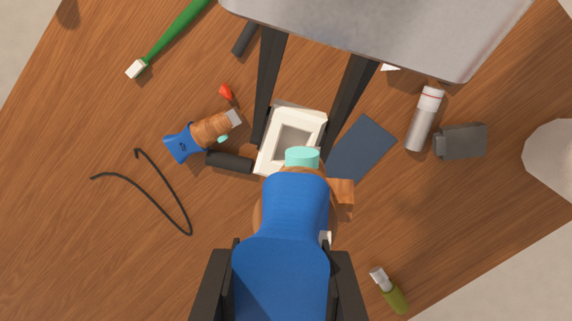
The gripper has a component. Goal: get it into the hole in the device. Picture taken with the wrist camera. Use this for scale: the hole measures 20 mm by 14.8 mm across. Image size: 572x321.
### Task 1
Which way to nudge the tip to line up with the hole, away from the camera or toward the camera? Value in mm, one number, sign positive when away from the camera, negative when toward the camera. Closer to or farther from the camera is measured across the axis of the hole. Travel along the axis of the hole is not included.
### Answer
-5.8
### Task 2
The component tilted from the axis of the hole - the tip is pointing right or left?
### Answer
Right
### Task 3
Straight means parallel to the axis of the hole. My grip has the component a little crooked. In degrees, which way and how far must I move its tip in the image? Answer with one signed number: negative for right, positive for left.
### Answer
5°
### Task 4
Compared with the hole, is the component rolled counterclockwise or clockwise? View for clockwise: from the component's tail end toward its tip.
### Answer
Counterclockwise
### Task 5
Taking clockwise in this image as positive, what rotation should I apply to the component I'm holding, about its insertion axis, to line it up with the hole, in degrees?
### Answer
+15°
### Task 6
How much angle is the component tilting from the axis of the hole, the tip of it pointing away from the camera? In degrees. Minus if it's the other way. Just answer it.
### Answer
1
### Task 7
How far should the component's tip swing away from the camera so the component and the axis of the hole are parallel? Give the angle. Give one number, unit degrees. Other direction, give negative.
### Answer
-1
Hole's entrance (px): [291, 147]
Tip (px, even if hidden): [305, 163]
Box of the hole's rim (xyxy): [272, 125, 312, 169]
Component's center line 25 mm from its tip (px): [301, 184]
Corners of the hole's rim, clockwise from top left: [283, 125], [312, 133], [300, 169], [272, 161]
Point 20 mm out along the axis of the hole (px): [290, 163]
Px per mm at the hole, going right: 2.0
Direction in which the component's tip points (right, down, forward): [0.12, -0.35, 0.93]
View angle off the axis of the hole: 20°
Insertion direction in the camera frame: [0.04, -0.38, 0.92]
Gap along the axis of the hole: 5.9 mm
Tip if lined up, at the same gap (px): [291, 151]
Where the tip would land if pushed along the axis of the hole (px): [305, 158]
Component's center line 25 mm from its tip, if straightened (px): [306, 186]
